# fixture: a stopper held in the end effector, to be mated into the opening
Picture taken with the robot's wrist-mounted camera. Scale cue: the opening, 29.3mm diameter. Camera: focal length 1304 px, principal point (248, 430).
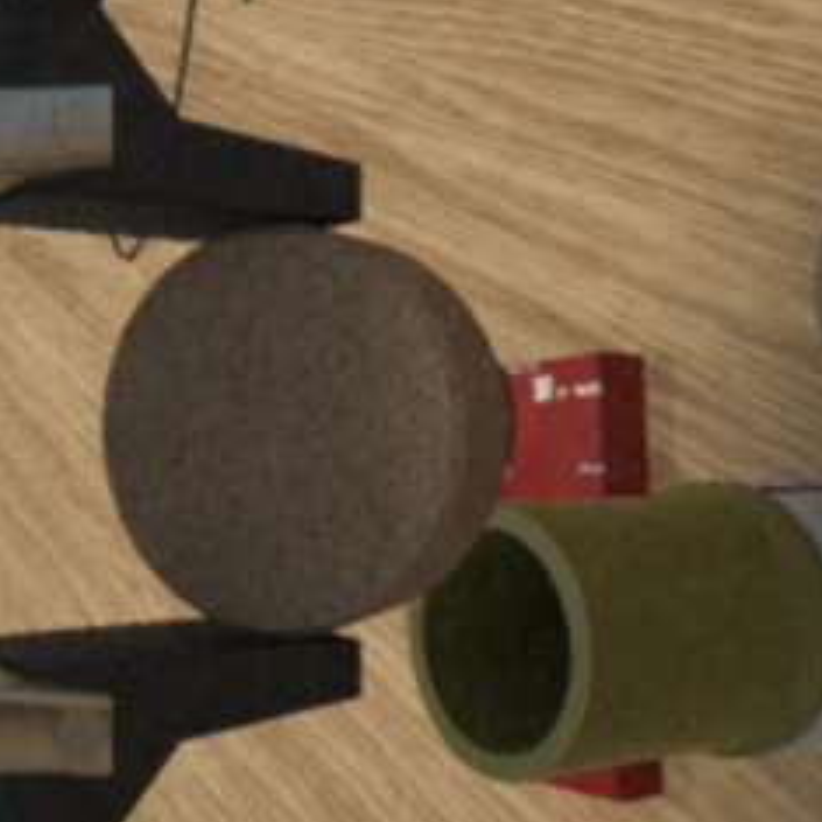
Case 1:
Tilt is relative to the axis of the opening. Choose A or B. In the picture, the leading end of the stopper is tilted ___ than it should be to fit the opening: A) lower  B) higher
B
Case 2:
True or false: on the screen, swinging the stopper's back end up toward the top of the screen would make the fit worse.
False
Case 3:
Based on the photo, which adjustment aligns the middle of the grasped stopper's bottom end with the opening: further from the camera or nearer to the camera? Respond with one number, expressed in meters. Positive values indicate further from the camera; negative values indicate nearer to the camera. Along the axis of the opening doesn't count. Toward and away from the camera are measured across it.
+0.0077
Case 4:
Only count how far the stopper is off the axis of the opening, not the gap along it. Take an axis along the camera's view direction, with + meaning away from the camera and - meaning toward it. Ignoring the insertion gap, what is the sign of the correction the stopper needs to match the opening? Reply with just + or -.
+
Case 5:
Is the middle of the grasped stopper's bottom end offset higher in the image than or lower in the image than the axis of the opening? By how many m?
higher, 0.0275 m
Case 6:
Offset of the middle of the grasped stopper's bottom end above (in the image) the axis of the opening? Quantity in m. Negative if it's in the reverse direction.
+0.0275
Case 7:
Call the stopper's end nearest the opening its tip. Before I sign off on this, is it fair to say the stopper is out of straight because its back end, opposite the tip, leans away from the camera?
No
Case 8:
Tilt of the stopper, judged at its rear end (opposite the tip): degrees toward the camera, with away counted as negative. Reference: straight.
31°
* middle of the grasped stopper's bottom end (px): (412, 421)
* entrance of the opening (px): (491, 640)
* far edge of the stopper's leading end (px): (318, 436)
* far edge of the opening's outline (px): (422, 636)
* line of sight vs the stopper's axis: 22 degrees
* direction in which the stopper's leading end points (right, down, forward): [0.49, -0.03, 0.87]
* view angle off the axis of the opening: 50 degrees
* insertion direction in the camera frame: [0.87, 0.00, 0.50]
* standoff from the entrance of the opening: 0.0162 m
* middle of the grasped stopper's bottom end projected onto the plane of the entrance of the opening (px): (516, 422)
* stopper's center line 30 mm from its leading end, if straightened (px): (188, 421)
